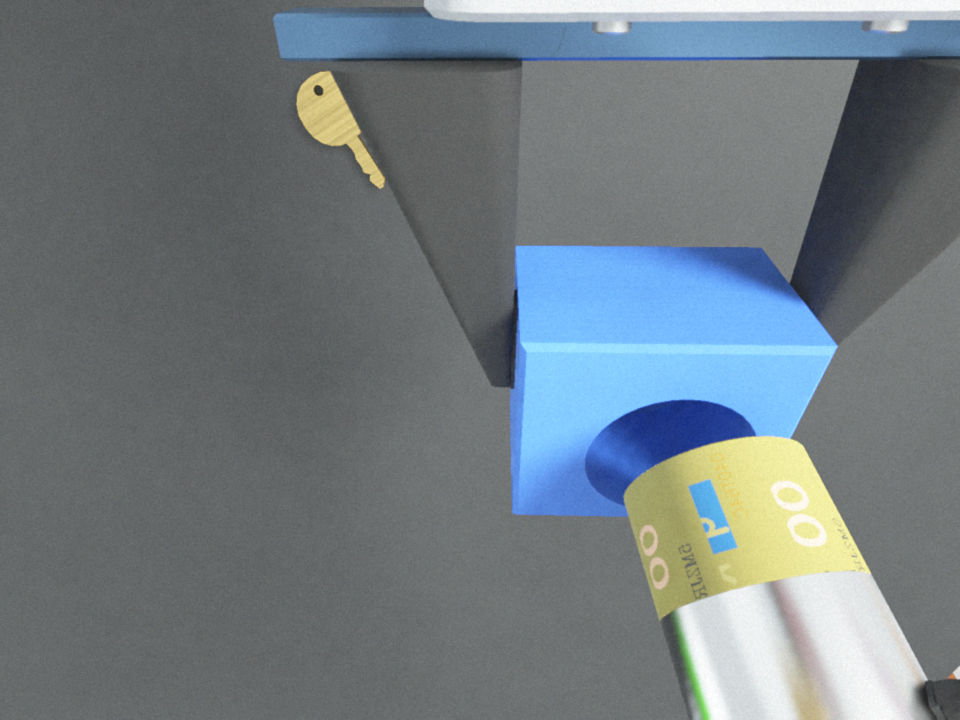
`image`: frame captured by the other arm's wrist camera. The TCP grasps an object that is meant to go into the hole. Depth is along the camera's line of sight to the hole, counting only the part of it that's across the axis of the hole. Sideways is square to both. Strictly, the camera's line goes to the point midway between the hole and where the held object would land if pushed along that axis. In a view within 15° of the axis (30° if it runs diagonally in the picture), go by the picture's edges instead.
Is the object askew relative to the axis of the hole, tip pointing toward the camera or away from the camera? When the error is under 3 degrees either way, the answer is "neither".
Toward
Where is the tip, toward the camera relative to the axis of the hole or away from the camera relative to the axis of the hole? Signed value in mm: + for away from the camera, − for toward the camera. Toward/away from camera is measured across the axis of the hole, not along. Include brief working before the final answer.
Tip at [710, 478], hole at [669, 460]
Gap along the axis ≈ 7.9 mm
Pushed straight in, it lands at [699, 446]
Its miss has a component of 5.9 px toward the camera
Scale that way ≈ 3.23 px/mm
Offset = 5.9 / 3.23 = 1.8 mm
Answer: -1.8
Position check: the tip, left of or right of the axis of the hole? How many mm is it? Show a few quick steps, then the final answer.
Tip at [710, 478], hole at [669, 460]
Gap along the axis ≈ 7.9 mm
Pushed straight in, it lands at [699, 446]
Its miss has a component of 32.8 px right
Scale that way ≈ 5.22 px/mm
Offset = 32.8 / 5.22 = 6.3 mm
Answer: 6.3 mm right
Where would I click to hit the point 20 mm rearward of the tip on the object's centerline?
[756, 590]
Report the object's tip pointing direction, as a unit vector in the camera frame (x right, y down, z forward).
[-0.13, -0.80, 0.59]
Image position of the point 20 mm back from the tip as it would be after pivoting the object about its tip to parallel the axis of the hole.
[748, 579]
